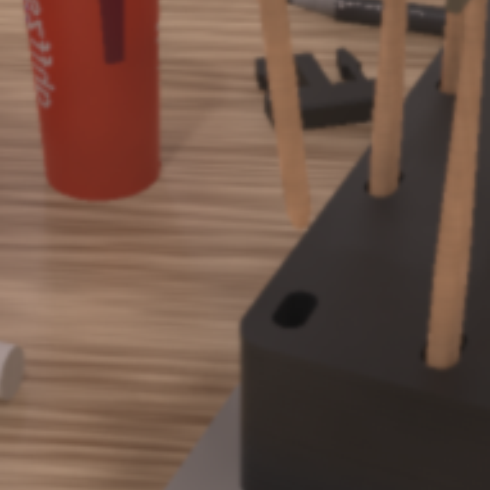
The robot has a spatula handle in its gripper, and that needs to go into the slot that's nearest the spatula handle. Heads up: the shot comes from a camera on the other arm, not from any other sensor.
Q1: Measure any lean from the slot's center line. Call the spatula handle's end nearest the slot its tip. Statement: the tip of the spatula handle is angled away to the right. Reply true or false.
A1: true
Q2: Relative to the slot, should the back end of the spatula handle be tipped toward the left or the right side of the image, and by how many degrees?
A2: Toward the right side, 7 degrees
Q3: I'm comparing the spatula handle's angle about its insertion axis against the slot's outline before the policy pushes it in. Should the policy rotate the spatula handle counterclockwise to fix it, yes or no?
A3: No.
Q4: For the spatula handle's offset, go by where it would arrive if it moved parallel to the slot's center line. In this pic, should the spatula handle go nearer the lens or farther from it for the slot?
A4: Farther
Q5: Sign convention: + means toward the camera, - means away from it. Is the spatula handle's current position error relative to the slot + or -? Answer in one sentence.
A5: The error is +.
